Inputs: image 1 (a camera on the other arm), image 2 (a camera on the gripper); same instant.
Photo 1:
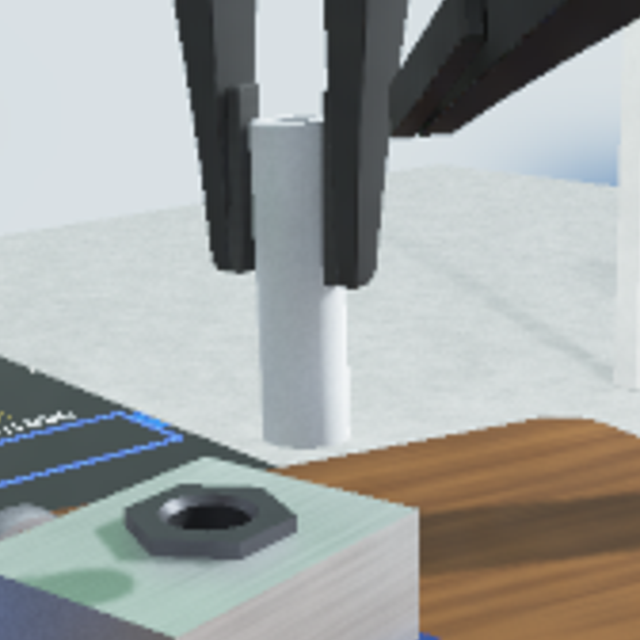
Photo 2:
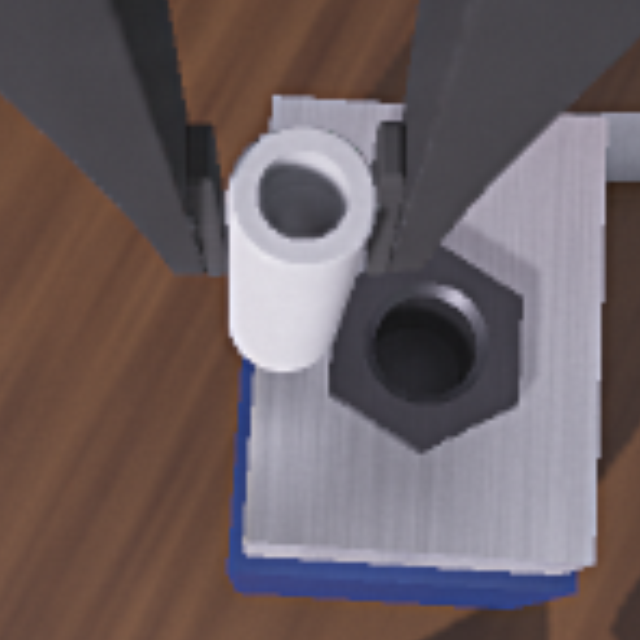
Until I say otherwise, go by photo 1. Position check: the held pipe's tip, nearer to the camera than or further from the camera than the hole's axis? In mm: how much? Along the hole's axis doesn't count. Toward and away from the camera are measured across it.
nearer, 10 mm
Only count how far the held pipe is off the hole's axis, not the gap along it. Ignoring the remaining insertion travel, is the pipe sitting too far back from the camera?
No.
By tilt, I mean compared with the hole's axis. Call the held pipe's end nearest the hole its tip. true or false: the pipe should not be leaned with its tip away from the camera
false
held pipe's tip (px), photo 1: (306, 436)
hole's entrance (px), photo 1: (208, 511)
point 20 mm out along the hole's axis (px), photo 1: (204, 391)
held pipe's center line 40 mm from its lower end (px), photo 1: (296, 170)
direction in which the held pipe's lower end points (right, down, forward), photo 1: [0.06, 0.98, 0.20]
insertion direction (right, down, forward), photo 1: [0.05, 0.97, 0.23]
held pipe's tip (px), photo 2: (283, 317)
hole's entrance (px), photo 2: (426, 343)
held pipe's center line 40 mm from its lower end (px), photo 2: (299, 220)
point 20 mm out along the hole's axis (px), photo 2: (444, 305)
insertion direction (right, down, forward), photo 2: [-0.03, 0.16, 0.99]
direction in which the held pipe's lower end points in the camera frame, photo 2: [-0.05, 0.15, 0.99]
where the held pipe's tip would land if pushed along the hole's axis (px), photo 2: (282, 346)
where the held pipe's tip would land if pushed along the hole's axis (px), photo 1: (308, 534)
